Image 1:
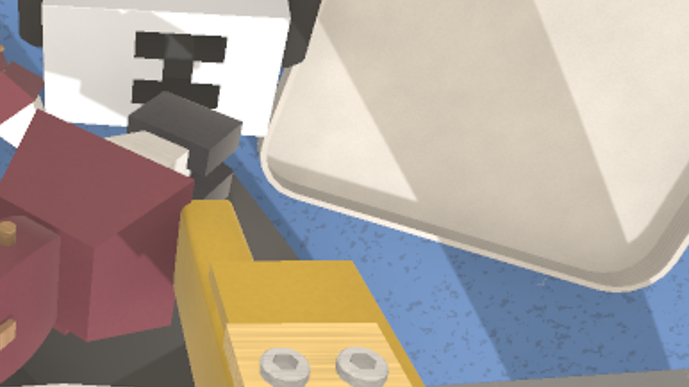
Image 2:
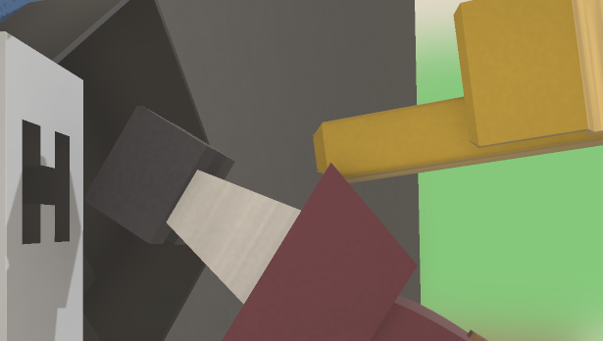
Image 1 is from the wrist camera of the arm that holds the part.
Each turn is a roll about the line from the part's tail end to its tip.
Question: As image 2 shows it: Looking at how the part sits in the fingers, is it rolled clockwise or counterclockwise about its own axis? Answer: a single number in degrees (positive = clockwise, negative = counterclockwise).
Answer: 3
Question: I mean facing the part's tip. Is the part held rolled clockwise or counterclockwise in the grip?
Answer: counterclockwise
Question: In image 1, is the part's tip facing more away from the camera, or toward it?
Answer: away
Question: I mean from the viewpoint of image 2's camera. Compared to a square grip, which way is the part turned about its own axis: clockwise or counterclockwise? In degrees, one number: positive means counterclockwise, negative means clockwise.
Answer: -3
